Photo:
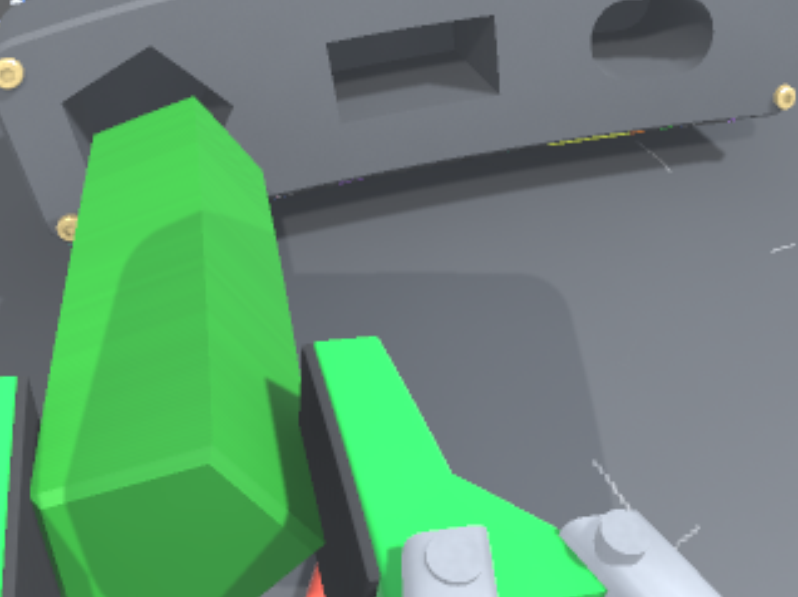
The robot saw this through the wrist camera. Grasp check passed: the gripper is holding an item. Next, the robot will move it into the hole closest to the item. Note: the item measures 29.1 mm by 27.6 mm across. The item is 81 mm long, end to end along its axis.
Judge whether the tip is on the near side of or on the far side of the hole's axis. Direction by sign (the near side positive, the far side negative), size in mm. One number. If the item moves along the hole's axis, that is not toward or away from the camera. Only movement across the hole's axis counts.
-4

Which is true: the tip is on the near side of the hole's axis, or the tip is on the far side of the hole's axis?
far side

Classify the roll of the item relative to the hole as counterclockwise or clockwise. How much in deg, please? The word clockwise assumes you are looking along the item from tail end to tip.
clockwise, 10 degrees

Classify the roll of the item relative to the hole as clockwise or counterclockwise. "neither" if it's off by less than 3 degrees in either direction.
clockwise

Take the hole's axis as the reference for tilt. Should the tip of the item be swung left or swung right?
It should be swung left.

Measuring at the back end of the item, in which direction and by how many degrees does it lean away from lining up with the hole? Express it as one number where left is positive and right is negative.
+4°

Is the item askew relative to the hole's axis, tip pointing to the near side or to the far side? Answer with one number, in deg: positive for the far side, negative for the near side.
1

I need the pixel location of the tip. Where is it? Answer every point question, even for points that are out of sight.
(172,173)

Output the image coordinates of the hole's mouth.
(147,128)

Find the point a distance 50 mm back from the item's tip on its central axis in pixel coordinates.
(172,355)

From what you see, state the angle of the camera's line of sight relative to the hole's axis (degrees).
24 degrees

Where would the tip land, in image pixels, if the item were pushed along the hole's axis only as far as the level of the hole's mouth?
(168,143)

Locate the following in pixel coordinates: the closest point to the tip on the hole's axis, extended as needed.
(150,157)

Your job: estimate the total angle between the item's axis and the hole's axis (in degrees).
4 degrees
